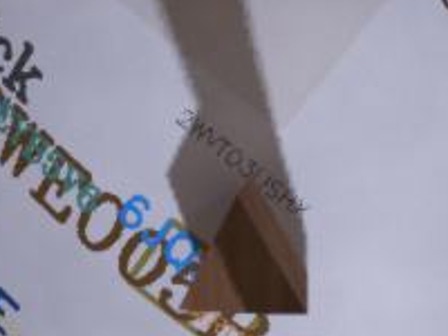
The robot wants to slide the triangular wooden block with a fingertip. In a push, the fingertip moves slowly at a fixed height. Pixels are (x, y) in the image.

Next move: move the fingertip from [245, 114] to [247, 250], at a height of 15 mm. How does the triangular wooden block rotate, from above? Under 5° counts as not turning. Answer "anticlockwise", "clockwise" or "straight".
straight
